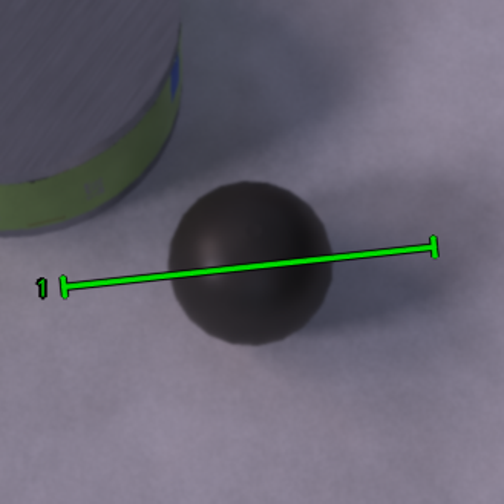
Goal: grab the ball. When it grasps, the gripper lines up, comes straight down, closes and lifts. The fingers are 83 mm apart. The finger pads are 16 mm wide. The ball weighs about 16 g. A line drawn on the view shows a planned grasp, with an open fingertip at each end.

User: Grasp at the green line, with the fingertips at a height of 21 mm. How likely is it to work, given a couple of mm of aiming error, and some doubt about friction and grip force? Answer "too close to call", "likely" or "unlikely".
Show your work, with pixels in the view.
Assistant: Open fingertips: (64, 286) and (434, 246)
Way in: clear.
The fingers overlap it by 16 mm from their tips.
Width at the pads: 35 mm
Once gripped, the pads press on it about 10° from head-on.
Weight: about 16 g
Center of mass: (250, 263), 2 mm horizontally from the middle of where it's gripped
The pads can hold that.
Answer: likely
